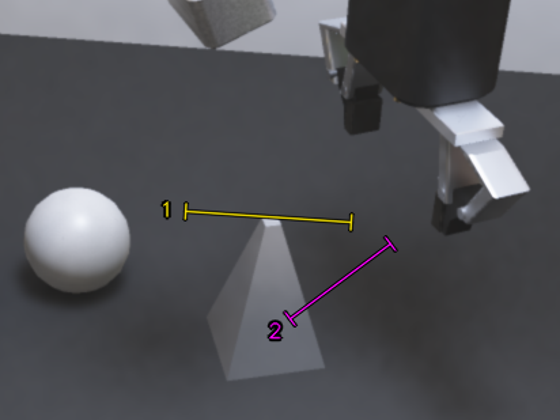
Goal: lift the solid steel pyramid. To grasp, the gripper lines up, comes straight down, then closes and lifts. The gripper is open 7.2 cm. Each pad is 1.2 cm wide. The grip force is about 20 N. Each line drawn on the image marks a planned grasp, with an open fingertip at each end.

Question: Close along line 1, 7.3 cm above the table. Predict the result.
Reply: The fingers miss it, and close on air.
